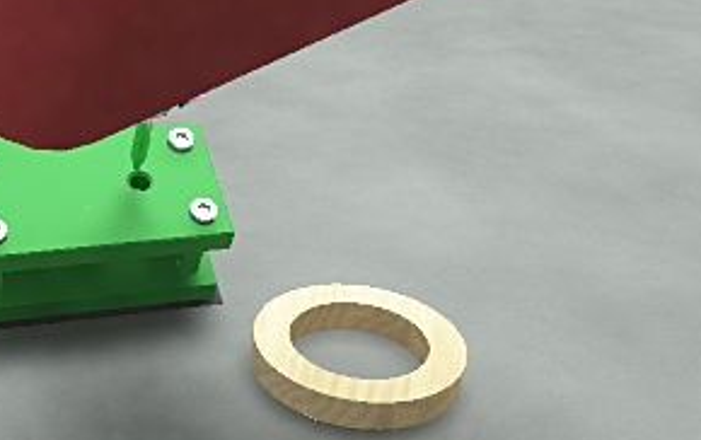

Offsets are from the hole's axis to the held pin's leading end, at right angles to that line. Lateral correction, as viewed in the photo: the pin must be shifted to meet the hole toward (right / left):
Right

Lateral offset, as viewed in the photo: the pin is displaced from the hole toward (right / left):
Left

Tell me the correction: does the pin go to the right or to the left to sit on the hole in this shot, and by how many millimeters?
To the right, 1 millimeter
